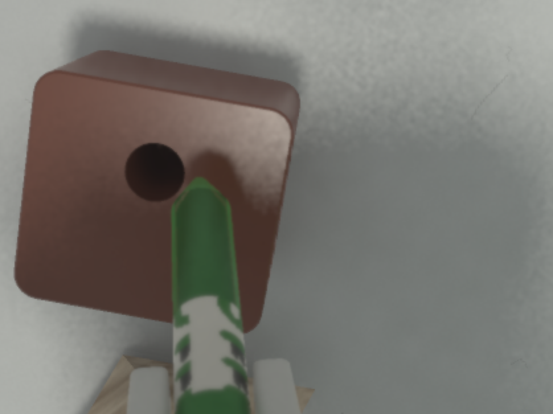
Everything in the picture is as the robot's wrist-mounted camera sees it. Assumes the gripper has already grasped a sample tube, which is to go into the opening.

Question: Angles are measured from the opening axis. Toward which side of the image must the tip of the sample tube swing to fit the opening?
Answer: Right

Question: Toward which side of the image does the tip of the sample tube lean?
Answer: Left

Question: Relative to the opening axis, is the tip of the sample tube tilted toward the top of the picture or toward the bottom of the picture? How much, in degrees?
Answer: up, 20.7°

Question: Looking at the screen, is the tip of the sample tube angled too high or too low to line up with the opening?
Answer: Too high

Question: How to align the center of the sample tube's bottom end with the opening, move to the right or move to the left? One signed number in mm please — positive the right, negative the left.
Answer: -9.5

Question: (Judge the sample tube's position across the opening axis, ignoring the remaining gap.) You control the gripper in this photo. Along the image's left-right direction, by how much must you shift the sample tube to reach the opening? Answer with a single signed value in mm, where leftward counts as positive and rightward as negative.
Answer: +9.5 mm
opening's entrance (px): [154, 172]
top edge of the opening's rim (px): [153, 142]
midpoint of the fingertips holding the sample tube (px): [211, 382]
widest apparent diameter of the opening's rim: 61 px
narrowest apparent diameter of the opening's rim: 58 px
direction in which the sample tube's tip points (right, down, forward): [-0.09, -0.58, 0.81]
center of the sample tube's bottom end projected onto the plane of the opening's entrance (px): [205, 172]
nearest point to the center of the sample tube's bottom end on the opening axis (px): [145, 183]
